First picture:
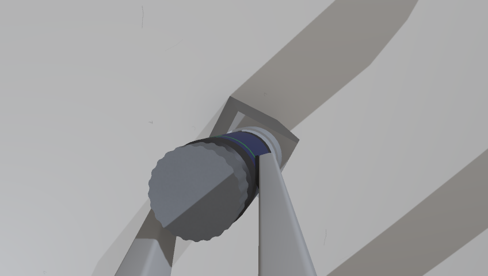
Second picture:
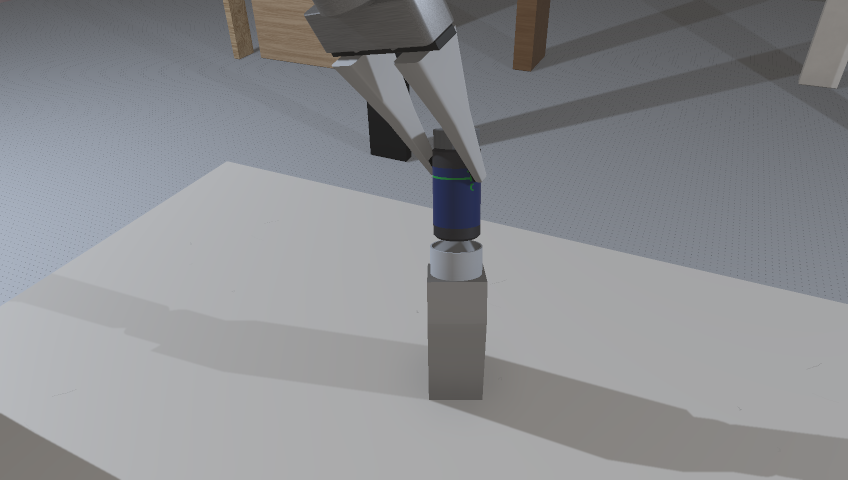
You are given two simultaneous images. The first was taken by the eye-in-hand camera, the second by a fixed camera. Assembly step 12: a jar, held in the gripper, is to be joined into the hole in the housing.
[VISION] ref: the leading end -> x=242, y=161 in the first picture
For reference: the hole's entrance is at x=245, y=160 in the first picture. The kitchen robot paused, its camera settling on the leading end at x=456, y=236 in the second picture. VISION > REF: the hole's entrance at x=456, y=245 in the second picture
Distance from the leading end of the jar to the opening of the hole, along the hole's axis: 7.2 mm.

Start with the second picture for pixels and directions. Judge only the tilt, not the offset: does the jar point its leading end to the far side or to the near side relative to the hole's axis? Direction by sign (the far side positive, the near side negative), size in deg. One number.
0
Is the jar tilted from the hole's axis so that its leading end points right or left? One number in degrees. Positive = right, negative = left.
0
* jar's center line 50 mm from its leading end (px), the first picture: x=216, y=178
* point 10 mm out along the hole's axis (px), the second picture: x=456, y=232
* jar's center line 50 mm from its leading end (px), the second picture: x=456, y=166
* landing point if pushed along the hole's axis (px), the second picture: x=456, y=245
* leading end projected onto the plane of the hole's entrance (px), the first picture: x=245, y=160
